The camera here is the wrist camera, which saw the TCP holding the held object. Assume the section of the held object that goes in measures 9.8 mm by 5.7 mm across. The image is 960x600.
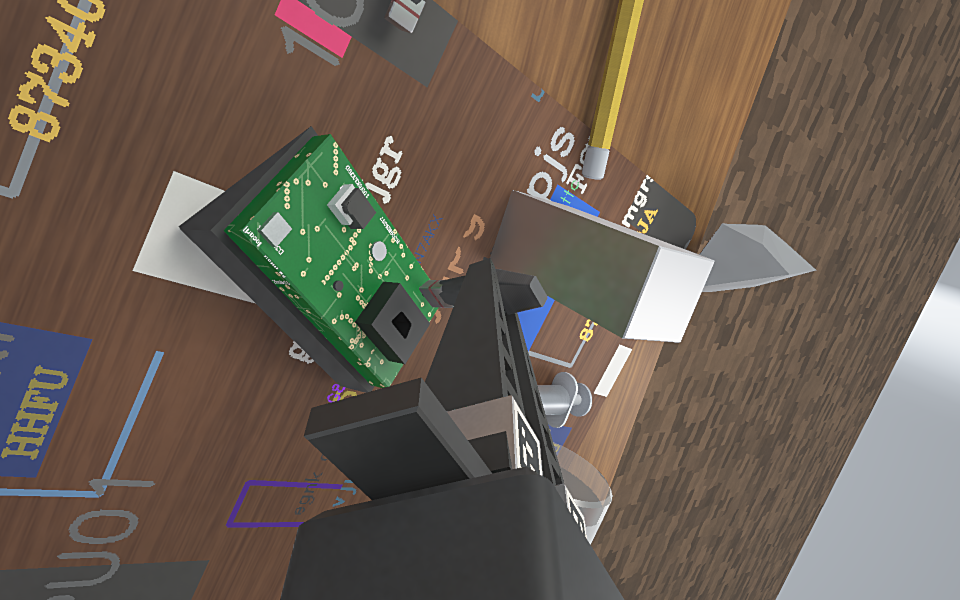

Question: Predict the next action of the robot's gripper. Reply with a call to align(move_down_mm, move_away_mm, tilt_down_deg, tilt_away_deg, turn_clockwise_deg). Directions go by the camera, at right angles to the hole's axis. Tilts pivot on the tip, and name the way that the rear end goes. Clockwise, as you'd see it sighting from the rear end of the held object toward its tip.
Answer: align(12.1, -0.1, 4, 5, -3)
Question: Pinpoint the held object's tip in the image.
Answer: (429,292)
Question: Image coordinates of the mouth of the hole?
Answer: (402,324)
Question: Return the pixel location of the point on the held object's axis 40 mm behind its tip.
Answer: (523,291)
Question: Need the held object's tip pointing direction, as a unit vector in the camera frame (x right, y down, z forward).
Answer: [-0.76, 0.00, 0.65]
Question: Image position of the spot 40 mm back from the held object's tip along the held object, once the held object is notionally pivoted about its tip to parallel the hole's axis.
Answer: (528,302)
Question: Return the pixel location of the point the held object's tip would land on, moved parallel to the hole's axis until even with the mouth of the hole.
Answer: (407,290)
